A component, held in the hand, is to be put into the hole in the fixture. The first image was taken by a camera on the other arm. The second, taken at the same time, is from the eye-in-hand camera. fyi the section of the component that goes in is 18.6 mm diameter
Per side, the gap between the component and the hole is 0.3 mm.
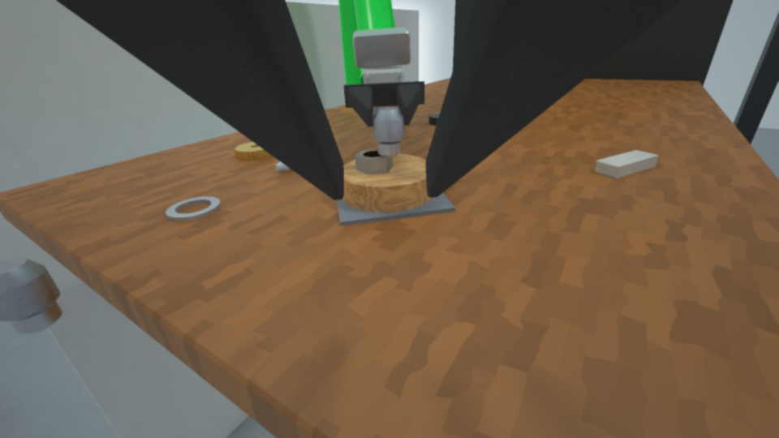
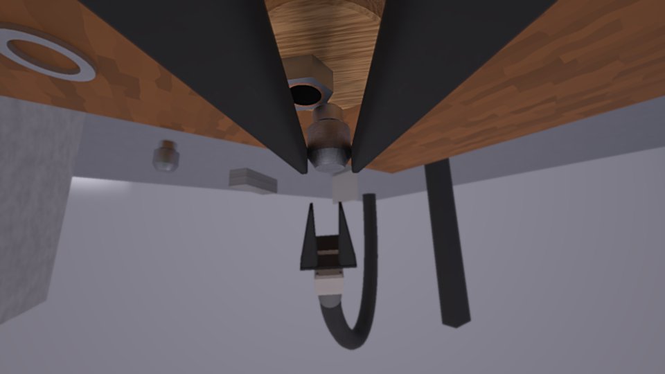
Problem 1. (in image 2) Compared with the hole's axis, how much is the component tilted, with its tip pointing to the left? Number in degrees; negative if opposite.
0
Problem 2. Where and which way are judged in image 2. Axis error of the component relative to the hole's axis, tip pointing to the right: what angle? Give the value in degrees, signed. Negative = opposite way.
0
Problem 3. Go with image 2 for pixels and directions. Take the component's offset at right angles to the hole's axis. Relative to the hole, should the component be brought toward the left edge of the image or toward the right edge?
It should be brought toward the left edge.
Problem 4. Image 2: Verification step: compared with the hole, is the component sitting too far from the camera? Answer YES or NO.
YES
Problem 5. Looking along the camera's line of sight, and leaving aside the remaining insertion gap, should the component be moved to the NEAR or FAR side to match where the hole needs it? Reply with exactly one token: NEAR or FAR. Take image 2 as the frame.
NEAR
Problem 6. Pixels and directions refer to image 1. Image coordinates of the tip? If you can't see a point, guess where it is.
[389, 155]
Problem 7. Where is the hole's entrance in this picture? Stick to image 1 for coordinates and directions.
[374, 153]
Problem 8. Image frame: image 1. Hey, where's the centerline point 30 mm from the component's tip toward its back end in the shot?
[388, 117]
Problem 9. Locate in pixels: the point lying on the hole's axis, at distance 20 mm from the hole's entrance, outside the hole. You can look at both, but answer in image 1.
[372, 130]
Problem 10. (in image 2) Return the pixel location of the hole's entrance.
[303, 95]
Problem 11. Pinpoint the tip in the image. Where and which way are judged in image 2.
[327, 109]
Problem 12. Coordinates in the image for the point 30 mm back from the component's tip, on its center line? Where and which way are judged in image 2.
[329, 156]
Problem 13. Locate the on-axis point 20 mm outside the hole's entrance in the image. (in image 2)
[304, 129]
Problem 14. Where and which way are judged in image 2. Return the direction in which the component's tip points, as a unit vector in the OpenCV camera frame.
[-0.04, -0.97, 0.23]
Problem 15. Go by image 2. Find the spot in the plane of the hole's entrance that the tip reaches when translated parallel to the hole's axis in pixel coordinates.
[327, 106]
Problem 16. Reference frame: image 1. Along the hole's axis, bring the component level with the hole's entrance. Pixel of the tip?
[389, 157]
